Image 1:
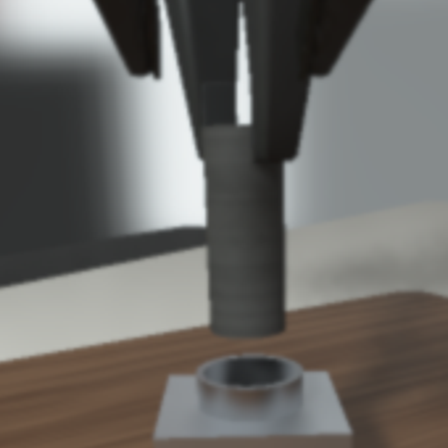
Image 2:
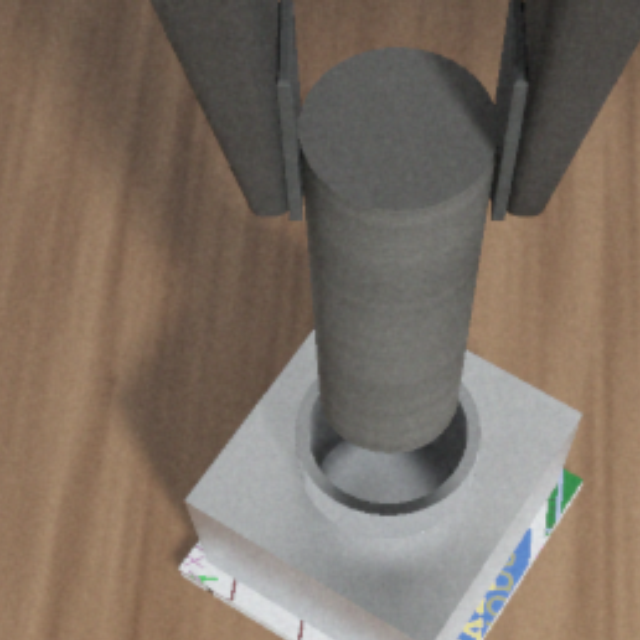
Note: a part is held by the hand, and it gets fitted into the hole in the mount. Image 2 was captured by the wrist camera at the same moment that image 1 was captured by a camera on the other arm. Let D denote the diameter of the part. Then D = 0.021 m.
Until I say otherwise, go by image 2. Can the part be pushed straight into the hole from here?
Yes. It's lined up and straight, so push it straight in.
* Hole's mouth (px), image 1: (249, 370)
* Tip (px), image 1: (248, 328)
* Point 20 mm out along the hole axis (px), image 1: (247, 301)
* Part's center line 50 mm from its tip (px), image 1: (243, 139)
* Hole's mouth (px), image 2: (387, 430)
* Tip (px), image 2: (389, 390)
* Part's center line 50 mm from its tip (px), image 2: (397, 151)
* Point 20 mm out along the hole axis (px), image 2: (390, 363)
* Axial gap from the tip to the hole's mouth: 12.3 mm
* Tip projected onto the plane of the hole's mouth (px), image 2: (387, 430)
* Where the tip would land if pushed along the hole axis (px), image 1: (249, 370)
